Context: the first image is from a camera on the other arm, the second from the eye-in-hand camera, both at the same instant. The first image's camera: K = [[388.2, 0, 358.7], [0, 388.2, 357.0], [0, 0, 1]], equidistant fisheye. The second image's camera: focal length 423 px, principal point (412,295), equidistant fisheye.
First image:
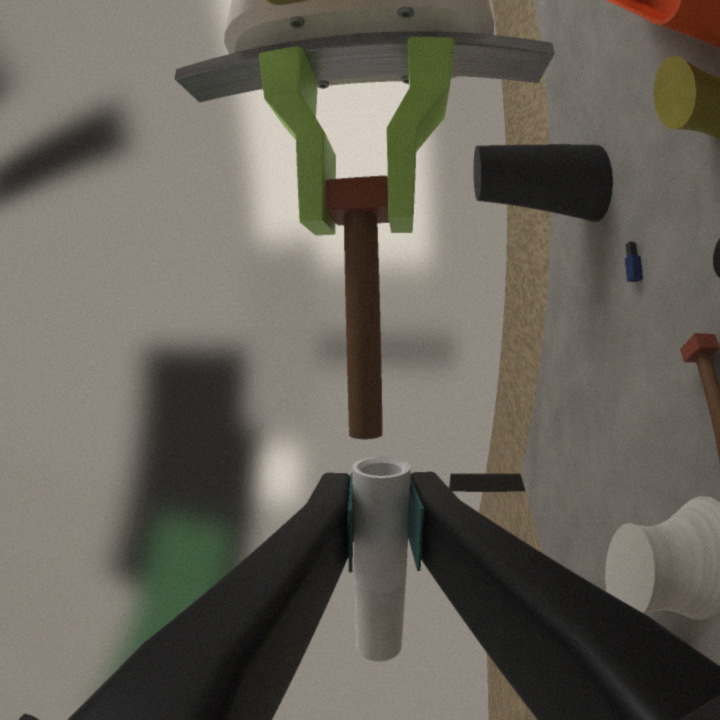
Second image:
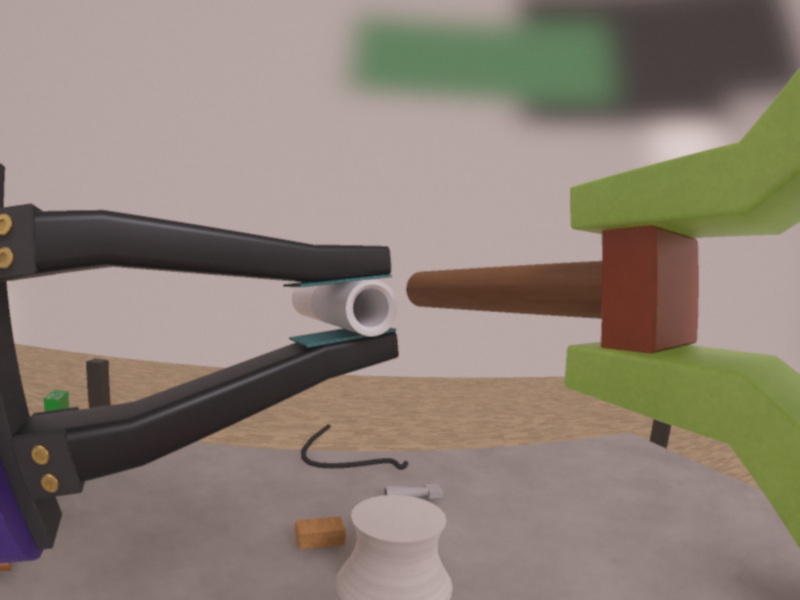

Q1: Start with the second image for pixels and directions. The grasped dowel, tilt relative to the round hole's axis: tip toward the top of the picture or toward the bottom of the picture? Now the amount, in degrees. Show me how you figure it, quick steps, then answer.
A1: Tip at (421,289)
50 mm back along its center line: (551,289)
If it were straight, that would be at (546,293)
The difference has a component of 4.8 px toward the top of the picture
At about 5.0 px/mm, that's 4.8 / 5.0 = 1.0 mm
Its tail end leans asin(1.0 / 50) = 1° that way, so its tip points toward the bottom of the picture
Answer: down, 1°

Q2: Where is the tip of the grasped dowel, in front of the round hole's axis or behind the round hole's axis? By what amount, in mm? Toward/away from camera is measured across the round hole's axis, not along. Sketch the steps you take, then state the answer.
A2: The second image: tip at (421,289), round hole at (372,308)
The first image: tip at (365,434), round hole at (381,466)
Let g be the gap along the axis, d the offset away from the second image's camera, and s the offset downward in the second image
s ≈ -6.7 mm
In the second image it looks 13.5 mm out along the axis: 0.4 g + 0.92 d + 0.06 s = 13.5
In the first image it looks 10.0 mm out along the axis: 0.93 g + 0.36 d - 0.05 s = 10.0
Solving: g = 5.5 mm, d = 12.7 mm
Answer: behind, 12.7 mm

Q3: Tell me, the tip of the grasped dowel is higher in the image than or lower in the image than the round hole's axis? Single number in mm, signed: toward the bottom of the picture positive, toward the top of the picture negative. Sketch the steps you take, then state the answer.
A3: Tip at (421,289), round hole at (372,308)
Gap along the axis ≈ 5.3 mm
Pushed straight in, it lands at (413,288)
Its miss has a component of 22.4 px toward the top of the picture
Scale that way ≈ 3.34 px/mm
Offset = 22.4 / 3.34 = 6.7 mm
Answer: -6.7

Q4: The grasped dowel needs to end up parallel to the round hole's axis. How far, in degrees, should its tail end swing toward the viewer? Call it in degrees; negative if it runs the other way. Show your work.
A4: If it were straight, the grasped dowel would be seen about 30° from end-on
It's seen about 32° from end-on
Its tail end leans 32 - 30 = 2° away from the viewer, so its tip points toward the viewer
Answer: 2
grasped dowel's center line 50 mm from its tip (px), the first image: (361,273)
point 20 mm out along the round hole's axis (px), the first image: (381,397)
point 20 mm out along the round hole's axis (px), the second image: (403,312)
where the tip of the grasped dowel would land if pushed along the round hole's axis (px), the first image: (365,450)
